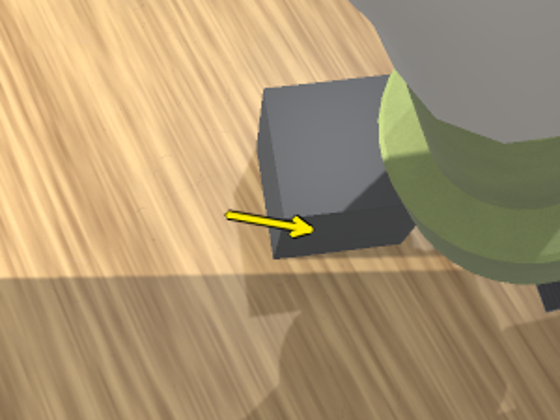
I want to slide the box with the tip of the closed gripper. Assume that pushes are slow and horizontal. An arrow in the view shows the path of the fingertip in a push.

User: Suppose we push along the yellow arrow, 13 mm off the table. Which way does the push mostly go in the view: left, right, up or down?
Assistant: right

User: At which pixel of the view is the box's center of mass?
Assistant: (336, 170)

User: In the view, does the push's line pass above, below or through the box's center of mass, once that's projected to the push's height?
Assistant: Below it

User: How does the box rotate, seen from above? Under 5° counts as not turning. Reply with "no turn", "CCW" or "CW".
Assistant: CCW
